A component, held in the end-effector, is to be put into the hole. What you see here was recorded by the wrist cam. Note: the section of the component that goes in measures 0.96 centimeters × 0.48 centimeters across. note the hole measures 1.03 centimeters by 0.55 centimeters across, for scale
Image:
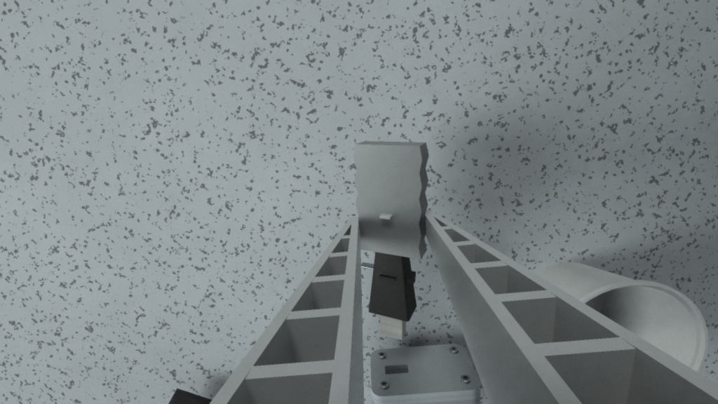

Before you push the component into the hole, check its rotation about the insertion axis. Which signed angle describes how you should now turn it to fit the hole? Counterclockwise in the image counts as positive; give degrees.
+25°

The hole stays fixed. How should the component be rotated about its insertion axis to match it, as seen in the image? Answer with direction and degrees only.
counterclockwise 25 degrees

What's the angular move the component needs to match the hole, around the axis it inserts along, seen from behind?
25 degrees counterclockwise

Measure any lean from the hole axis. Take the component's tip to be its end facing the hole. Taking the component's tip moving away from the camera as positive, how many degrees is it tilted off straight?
5°

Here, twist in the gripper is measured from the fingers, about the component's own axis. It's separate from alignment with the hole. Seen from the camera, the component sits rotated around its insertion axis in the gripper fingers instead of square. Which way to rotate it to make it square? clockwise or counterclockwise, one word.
counterclockwise

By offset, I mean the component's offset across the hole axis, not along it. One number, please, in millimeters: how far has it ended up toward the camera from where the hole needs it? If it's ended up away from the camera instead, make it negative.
+4.3 mm

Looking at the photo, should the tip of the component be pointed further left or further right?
It should be pointed further right.

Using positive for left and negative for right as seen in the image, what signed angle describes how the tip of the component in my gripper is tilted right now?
3°

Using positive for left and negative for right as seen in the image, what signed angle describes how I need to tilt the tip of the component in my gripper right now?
-3°
